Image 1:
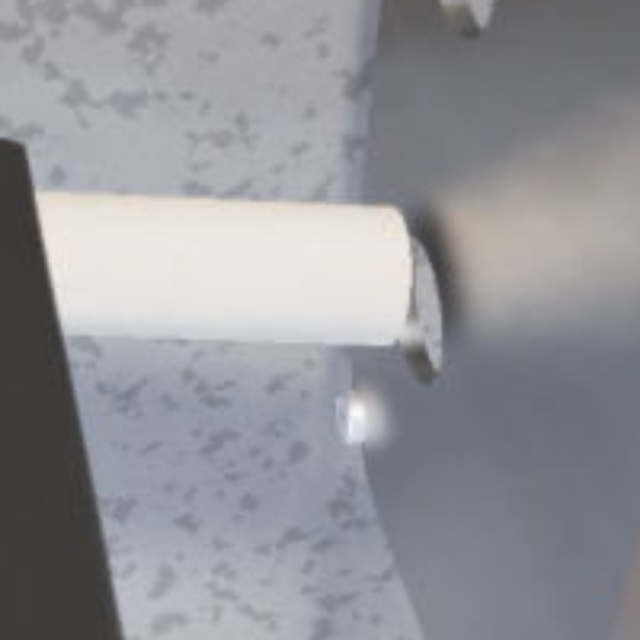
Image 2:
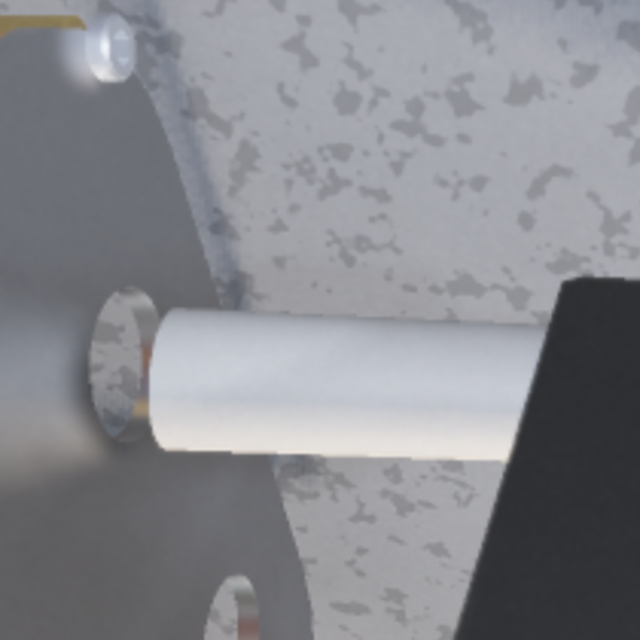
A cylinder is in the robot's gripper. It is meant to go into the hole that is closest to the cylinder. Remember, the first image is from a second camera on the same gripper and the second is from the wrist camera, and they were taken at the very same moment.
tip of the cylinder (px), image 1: [388, 275]
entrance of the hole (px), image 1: [416, 309]
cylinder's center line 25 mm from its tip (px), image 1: [92, 264]
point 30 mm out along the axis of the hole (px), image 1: [61, 346]
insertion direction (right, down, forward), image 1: [0.99, -0.09, 0.11]
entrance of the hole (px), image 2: [130, 364]
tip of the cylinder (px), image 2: [173, 378]
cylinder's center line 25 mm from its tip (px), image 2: [485, 390]
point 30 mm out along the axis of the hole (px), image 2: [504, 363]
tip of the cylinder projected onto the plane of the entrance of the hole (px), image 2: [147, 378]
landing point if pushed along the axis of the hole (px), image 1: [413, 273]

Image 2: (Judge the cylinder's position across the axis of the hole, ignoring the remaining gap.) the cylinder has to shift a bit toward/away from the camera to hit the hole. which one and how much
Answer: toward, 2.9 mm

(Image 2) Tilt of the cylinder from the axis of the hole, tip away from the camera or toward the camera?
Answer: toward

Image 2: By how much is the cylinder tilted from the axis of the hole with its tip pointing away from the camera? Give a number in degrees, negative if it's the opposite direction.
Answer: -7

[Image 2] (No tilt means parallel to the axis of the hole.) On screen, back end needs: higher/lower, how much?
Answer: Higher, 2°

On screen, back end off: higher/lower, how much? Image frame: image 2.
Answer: Lower, 2°
